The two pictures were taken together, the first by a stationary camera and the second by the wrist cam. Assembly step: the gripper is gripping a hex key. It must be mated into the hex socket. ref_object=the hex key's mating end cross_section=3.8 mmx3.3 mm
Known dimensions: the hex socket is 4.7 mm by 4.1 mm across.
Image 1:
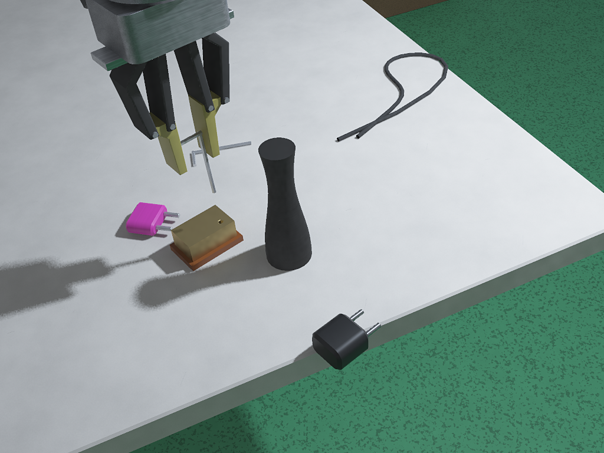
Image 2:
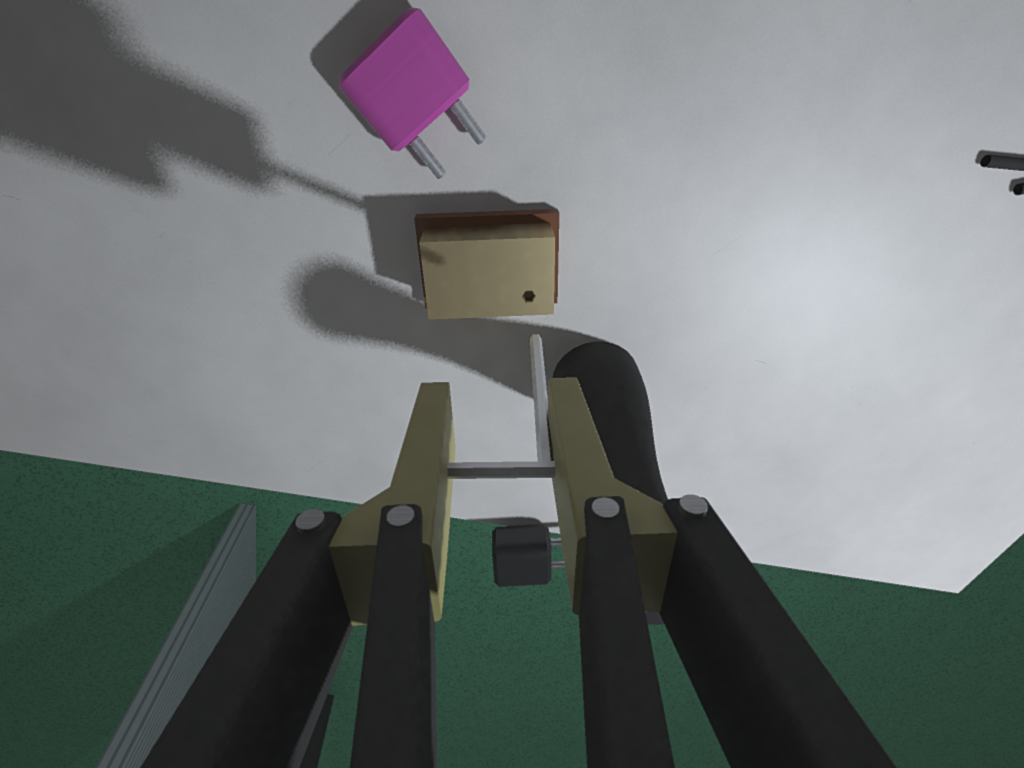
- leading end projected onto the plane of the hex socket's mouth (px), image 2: (528, 296)
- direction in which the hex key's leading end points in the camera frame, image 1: [0.10, 0.70, 0.70]
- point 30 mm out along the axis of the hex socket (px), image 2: (534, 332)
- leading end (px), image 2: (535, 338)
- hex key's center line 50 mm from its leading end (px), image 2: (543, 432)
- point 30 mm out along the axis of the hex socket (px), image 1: (215, 196)
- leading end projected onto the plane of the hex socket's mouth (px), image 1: (220, 221)

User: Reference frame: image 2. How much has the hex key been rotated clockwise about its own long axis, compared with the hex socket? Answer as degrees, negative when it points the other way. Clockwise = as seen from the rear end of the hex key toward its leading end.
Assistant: 1
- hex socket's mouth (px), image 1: (220, 221)
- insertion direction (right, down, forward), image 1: [0.07, 0.72, 0.69]
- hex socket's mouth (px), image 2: (528, 296)
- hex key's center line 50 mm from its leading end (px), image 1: (202, 146)

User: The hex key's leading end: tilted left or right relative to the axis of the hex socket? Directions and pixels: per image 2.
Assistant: right
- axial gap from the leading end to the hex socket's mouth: 35.0 mm
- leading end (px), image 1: (214, 192)

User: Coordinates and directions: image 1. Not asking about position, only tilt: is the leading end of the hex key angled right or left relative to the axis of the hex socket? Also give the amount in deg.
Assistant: right, 2 degrees

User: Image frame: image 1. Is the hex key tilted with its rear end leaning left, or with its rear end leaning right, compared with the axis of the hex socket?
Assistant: left
